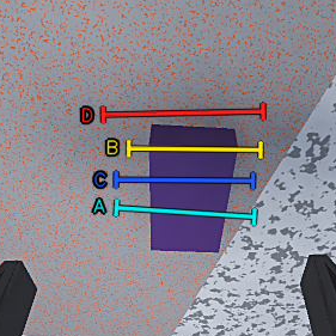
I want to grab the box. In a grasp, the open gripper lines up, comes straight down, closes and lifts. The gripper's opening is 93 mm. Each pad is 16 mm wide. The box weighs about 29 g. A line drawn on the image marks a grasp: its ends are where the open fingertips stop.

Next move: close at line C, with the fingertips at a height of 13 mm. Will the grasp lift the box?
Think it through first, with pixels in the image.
Open fingertips: (116, 179) and (253, 180)
Way in: clear.
The fingers overlap it by 9 mm from their tips.
Width at the pads: 53 mm
Once gripped, the pads press on it head-on.
Weight: about 29 g
Center of mass: (188, 195), 16 mm horizontally from the middle of where it's gripped
The pads can hold that.
Answer: Yes
